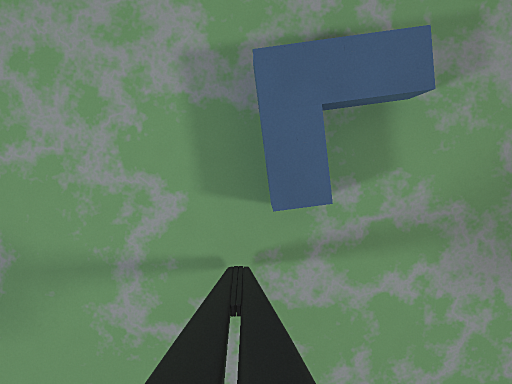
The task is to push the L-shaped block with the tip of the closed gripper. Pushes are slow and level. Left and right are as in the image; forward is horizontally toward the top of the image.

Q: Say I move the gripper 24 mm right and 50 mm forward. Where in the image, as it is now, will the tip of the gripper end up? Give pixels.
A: (289, 167)

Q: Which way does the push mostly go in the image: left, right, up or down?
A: up

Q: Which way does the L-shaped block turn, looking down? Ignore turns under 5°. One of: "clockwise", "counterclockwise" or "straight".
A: straight

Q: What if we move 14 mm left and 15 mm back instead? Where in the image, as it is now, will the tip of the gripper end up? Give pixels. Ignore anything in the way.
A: (209, 299)

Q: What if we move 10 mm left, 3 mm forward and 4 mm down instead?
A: (218, 261)
